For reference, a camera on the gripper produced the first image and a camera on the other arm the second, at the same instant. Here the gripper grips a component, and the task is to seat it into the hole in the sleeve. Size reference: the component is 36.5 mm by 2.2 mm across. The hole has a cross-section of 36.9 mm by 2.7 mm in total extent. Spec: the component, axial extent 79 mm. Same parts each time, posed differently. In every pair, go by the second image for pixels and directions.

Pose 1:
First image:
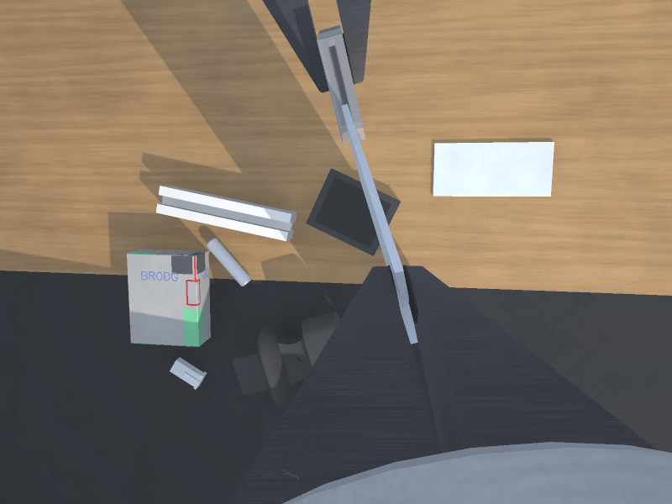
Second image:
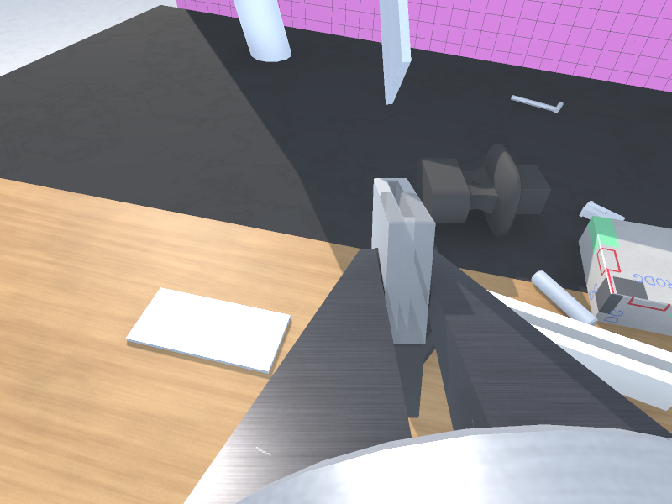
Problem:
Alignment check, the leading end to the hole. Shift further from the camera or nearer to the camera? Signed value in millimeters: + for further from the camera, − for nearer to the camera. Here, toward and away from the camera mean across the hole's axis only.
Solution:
-15.3

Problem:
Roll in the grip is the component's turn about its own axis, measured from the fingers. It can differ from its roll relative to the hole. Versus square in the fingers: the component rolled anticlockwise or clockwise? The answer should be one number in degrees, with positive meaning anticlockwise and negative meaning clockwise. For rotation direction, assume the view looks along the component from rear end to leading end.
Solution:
12.8

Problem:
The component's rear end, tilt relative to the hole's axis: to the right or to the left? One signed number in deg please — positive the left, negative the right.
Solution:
6.4

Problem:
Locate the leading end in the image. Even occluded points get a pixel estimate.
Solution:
(396,86)

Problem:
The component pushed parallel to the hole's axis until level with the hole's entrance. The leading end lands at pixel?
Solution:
(392,182)

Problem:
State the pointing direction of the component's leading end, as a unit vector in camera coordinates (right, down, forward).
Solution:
[0.07, 1.00, 0.04]

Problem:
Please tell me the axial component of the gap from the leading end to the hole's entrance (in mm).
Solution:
27.7 mm

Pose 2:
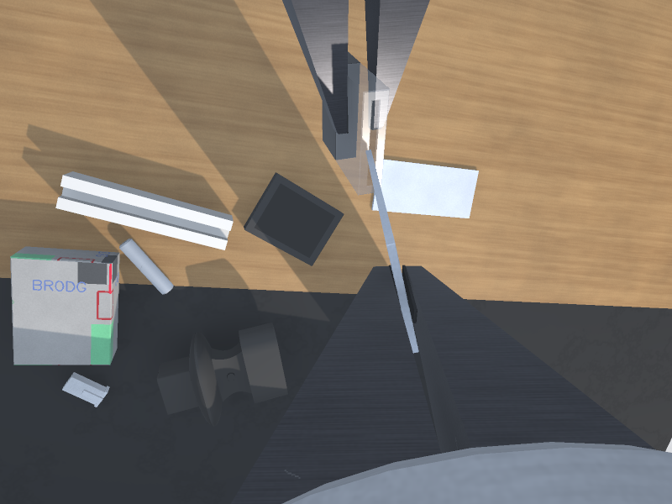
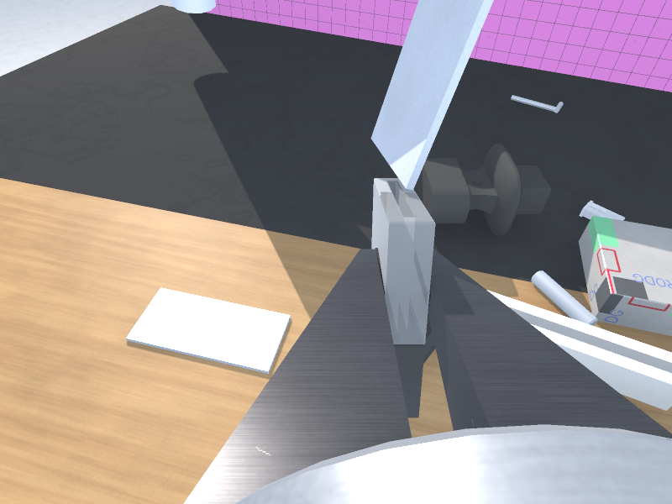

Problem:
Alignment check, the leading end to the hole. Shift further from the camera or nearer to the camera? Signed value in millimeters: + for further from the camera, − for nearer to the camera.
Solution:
-17.7

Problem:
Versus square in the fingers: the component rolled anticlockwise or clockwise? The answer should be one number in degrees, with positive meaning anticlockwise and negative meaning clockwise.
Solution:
13.5

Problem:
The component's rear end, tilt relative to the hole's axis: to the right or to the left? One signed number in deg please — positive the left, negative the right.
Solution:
-17.8

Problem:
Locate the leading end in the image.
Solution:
(389,162)

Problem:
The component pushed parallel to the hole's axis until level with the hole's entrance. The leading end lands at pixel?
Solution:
(388,180)

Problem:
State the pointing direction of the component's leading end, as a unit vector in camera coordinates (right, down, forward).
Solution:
[-0.29, 0.81, 0.51]

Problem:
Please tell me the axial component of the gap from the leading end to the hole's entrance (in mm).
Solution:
5.8 mm

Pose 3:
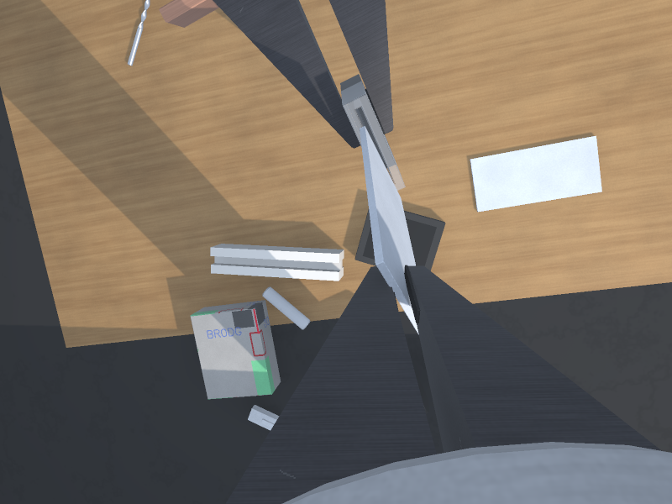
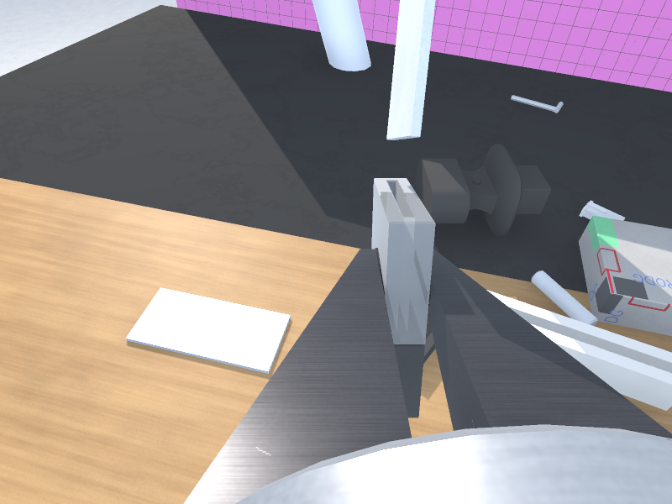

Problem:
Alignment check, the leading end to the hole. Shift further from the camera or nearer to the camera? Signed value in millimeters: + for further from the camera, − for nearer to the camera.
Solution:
-2.7

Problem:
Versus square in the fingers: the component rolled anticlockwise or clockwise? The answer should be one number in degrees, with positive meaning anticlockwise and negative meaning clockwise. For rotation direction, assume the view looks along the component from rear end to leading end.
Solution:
26.5

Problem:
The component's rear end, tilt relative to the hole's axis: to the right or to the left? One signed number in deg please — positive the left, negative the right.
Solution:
-2.9

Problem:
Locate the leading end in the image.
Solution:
(400,138)

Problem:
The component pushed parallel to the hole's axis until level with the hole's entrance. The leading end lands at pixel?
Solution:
(398,193)

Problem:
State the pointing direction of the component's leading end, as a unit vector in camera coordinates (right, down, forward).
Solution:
[-0.07, 0.97, 0.22]

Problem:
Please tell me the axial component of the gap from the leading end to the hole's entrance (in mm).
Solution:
15.0 mm

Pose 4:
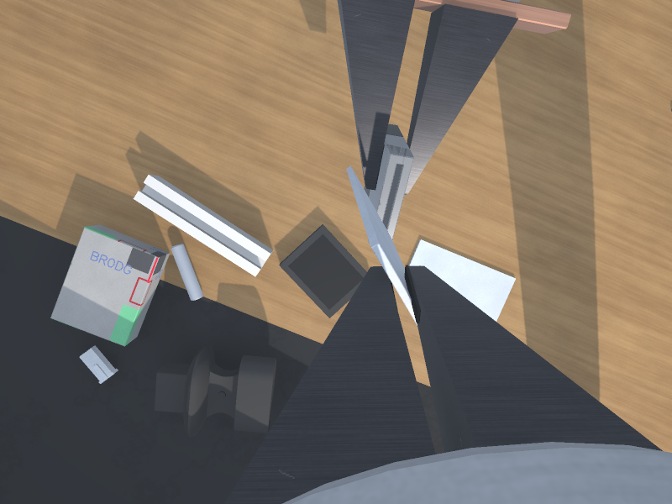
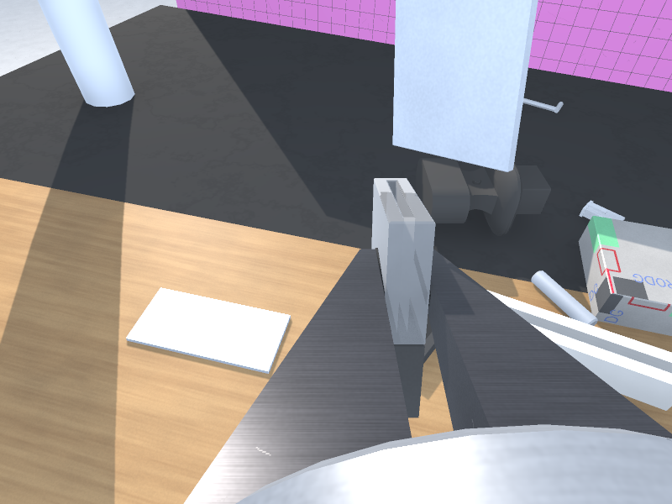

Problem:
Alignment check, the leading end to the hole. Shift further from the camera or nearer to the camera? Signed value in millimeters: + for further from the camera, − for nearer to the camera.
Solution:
0.8

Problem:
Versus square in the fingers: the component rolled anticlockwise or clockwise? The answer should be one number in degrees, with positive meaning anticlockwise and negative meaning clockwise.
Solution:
28.7

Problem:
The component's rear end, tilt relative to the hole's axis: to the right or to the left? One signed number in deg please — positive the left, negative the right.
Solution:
1.0

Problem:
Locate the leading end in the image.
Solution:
(446,156)

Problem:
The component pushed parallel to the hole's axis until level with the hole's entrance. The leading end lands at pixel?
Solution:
(442,199)

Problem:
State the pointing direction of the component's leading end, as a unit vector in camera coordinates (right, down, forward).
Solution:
[0.04, 0.89, 0.46]

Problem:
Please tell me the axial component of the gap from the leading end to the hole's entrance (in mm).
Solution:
11.3 mm

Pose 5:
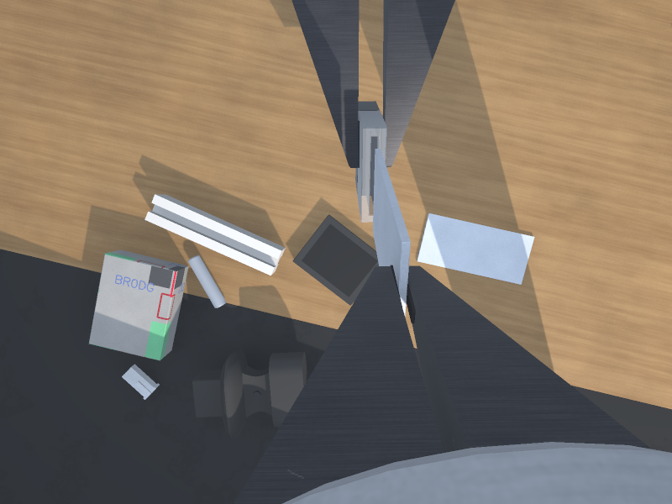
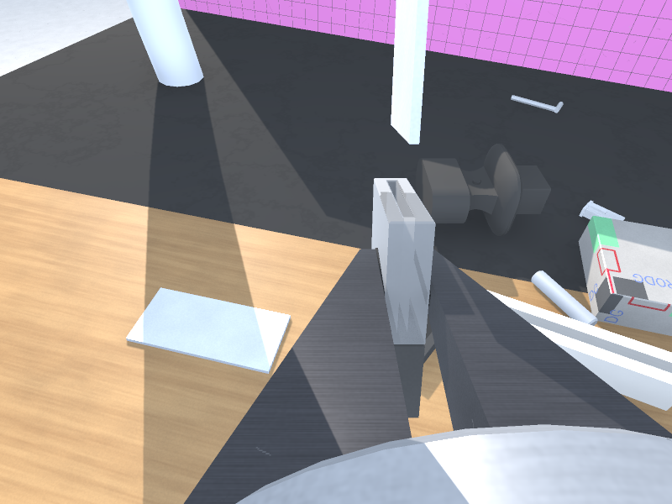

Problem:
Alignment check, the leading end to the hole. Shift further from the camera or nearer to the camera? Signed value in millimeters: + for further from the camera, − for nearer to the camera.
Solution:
0.0

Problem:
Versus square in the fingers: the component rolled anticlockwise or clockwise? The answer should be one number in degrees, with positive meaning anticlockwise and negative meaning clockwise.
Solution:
0.0

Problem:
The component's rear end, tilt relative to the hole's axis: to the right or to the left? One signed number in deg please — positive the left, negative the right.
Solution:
0.0

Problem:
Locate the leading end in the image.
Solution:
(402,133)

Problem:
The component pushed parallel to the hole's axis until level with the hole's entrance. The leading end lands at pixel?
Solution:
(399,196)

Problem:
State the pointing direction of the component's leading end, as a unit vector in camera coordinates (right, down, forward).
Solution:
[0.00, 0.93, 0.38]

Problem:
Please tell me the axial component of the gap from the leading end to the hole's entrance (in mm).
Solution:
16.7 mm

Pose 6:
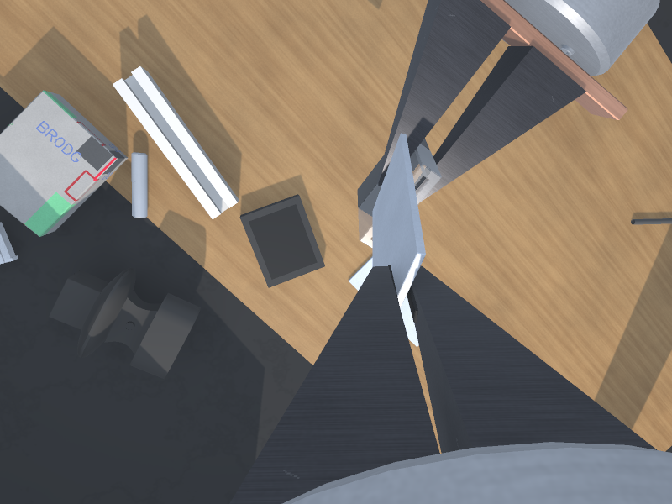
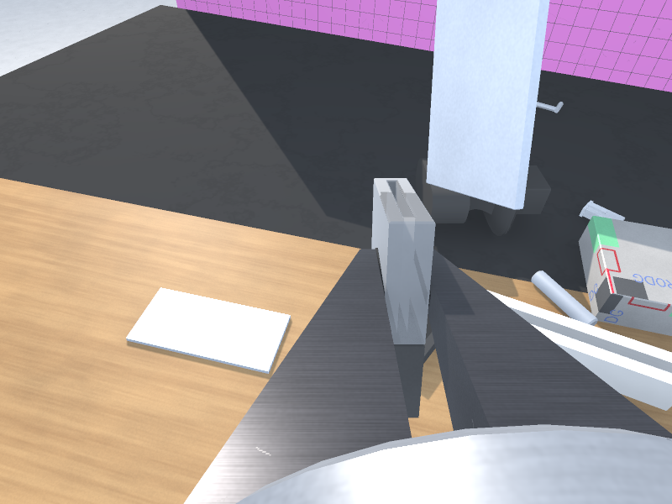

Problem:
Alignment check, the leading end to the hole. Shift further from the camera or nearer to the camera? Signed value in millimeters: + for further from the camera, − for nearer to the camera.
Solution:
8.3

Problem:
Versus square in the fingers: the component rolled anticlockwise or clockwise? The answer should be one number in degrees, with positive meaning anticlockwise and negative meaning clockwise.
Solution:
-15.5

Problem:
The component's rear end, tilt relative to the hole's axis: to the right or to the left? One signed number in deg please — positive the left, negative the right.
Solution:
1.0

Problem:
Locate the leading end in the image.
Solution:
(467,194)

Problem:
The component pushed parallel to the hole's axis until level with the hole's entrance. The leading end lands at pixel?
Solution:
(466,208)

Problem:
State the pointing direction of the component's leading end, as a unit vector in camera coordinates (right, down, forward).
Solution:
[0.00, 0.95, 0.31]

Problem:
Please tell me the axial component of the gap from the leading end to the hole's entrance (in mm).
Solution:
3.6 mm
